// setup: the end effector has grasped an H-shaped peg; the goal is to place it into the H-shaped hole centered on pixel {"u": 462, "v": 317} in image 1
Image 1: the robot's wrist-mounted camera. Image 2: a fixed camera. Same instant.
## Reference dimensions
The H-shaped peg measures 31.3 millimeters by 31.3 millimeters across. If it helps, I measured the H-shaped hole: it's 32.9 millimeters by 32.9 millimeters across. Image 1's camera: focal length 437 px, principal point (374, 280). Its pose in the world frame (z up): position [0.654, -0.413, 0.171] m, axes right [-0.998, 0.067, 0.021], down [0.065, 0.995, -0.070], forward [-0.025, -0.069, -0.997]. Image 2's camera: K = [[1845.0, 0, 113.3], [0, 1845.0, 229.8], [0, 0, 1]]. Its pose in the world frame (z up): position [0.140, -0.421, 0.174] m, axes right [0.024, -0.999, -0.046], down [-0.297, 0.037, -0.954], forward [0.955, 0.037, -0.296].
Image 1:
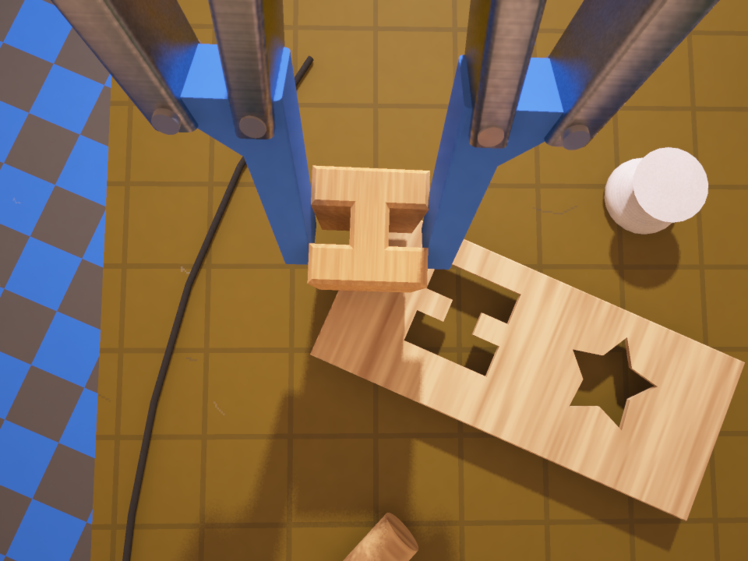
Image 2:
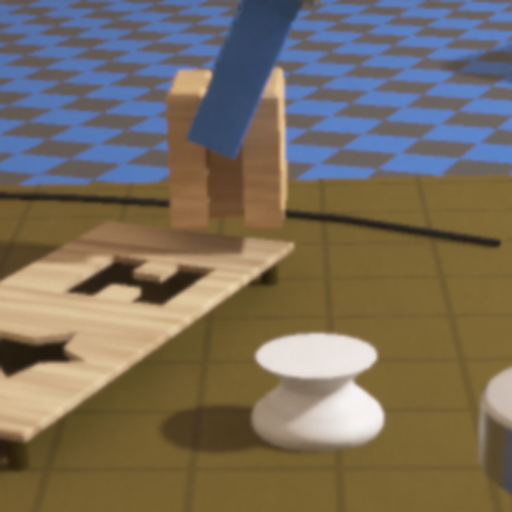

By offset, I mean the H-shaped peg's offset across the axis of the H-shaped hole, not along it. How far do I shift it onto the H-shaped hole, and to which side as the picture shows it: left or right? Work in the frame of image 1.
35 mm to the right
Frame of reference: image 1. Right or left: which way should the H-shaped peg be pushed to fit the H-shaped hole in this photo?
It should be pushed to the right.
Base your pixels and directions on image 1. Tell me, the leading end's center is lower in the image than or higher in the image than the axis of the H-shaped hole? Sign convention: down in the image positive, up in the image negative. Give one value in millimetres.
-25
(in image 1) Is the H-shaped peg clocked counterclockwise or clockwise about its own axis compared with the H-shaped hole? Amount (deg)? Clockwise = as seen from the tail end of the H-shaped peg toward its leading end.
Counterclockwise, 22 deg
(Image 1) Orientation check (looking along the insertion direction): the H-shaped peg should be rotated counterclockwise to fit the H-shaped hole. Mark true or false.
False
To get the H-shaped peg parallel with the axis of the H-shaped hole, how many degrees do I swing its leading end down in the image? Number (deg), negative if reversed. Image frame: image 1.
0
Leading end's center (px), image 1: (366, 246)
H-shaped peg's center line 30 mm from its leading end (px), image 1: (368, 231)
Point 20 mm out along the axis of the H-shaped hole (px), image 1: (476, 318)
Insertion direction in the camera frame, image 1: [-0.02, 0.07, 1.00]
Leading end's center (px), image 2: (230, 213)
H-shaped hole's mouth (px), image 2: (136, 279)
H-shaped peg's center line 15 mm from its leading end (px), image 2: (228, 163)
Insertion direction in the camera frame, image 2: [0.05, 0.95, 0.30]
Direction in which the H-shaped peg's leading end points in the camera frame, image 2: [0.05, 0.95, 0.31]
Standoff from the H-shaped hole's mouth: 8 mm
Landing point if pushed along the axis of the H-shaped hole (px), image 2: (231, 239)
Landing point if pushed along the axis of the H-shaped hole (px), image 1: (366, 249)
